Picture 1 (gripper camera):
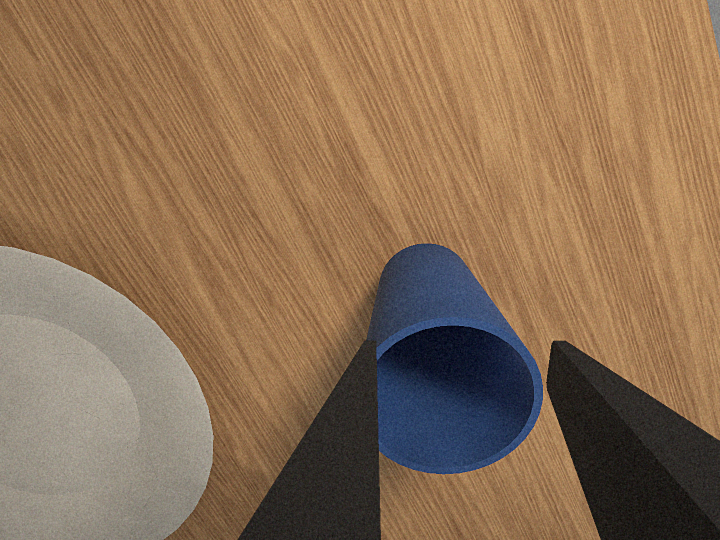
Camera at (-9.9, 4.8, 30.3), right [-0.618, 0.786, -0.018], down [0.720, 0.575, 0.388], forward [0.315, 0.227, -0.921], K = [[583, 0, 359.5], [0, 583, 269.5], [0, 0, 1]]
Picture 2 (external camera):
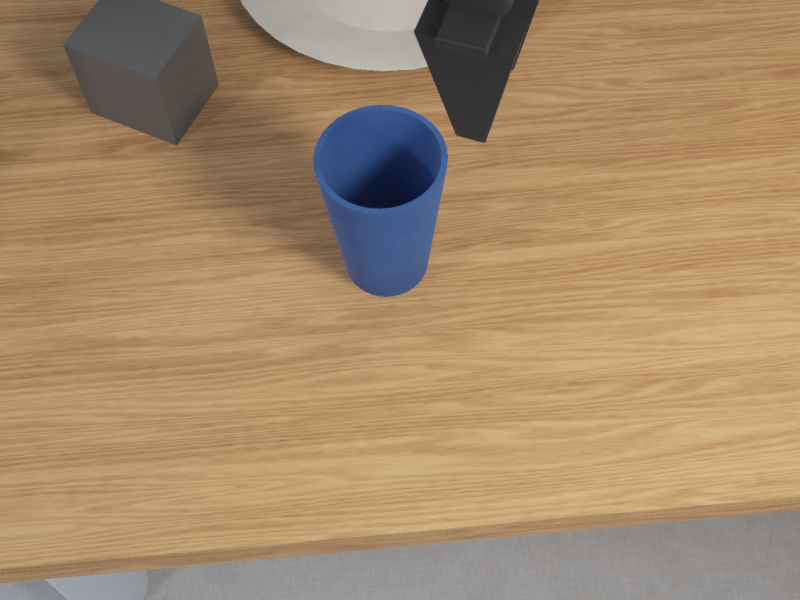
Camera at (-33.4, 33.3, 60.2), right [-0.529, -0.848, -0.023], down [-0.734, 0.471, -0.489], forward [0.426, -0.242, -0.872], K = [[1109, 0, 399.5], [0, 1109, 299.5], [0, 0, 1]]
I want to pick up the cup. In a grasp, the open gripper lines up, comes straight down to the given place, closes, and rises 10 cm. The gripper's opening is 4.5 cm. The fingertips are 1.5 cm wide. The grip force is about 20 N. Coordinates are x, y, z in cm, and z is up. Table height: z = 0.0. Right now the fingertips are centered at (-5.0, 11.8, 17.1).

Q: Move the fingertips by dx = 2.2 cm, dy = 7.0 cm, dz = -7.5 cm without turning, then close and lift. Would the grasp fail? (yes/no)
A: no

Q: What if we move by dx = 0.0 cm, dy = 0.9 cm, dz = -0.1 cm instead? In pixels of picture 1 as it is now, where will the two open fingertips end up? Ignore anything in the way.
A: (401, 379) and (571, 379)

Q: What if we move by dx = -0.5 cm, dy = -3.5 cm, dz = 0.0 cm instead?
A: (277, 271) and (460, 271)

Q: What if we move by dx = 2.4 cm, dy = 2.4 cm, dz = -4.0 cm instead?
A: (385, 384) and (514, 385)

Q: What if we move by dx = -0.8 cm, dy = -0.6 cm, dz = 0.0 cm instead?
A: (378, 330) and (555, 330)

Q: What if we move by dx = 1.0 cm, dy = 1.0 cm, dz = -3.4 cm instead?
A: (381, 343) and (520, 344)

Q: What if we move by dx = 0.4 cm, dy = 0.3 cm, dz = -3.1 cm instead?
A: (374, 322) and (518, 322)

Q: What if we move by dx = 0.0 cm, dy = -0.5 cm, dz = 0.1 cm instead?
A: (362, 354) and (536, 355)

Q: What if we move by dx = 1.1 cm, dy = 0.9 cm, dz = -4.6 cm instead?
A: (374, 327) and (505, 327)
